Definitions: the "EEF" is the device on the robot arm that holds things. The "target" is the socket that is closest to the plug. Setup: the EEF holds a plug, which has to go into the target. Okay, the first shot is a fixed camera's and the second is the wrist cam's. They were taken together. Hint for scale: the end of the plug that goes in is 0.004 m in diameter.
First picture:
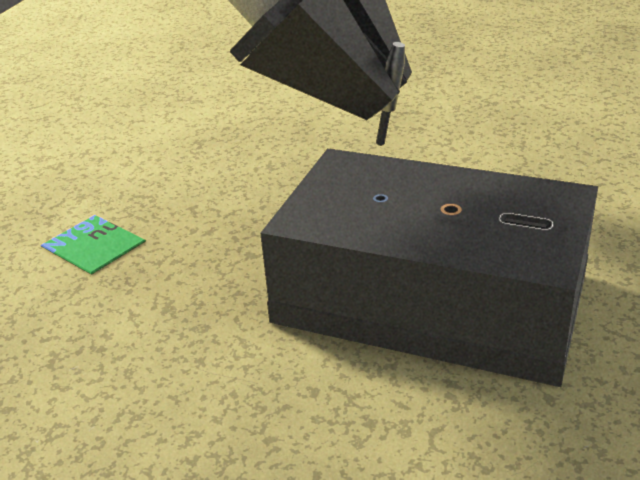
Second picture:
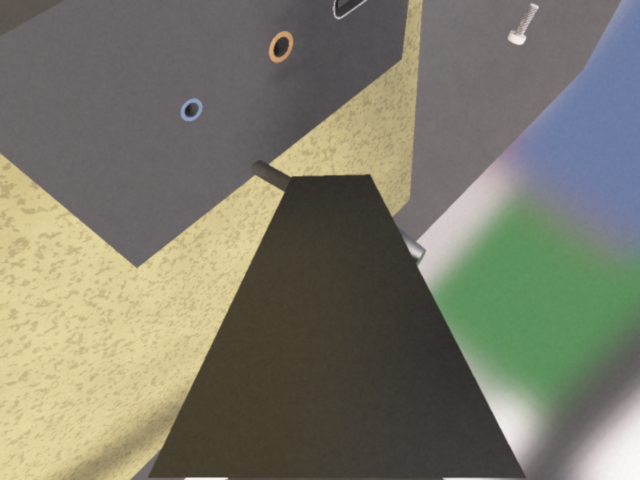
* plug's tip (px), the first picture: [380, 144]
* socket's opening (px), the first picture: [380, 198]
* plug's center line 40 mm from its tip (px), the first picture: [396, 59]
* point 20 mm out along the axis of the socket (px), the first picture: [379, 159]
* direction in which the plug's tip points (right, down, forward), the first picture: [-0.12, 0.80, 0.59]
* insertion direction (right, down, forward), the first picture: [0.05, 0.82, 0.57]
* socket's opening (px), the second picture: [191, 110]
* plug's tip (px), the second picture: [255, 166]
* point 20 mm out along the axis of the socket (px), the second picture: [236, 149]
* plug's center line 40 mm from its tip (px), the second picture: [393, 244]
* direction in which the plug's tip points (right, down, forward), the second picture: [-0.80, -0.49, 0.35]
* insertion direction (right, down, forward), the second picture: [-0.69, -0.62, 0.37]
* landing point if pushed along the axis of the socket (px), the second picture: [191, 109]
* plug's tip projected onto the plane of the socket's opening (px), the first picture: [380, 198]
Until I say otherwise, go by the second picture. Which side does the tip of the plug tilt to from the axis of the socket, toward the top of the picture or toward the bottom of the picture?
down
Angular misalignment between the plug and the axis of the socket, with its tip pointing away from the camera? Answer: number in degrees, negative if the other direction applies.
-1
